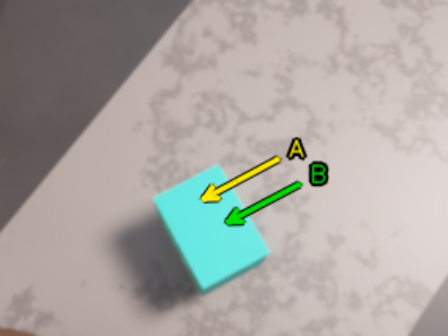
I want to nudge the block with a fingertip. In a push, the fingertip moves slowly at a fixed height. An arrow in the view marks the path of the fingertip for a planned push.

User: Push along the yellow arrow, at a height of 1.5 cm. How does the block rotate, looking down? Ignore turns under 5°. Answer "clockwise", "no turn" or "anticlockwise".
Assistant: anticlockwise
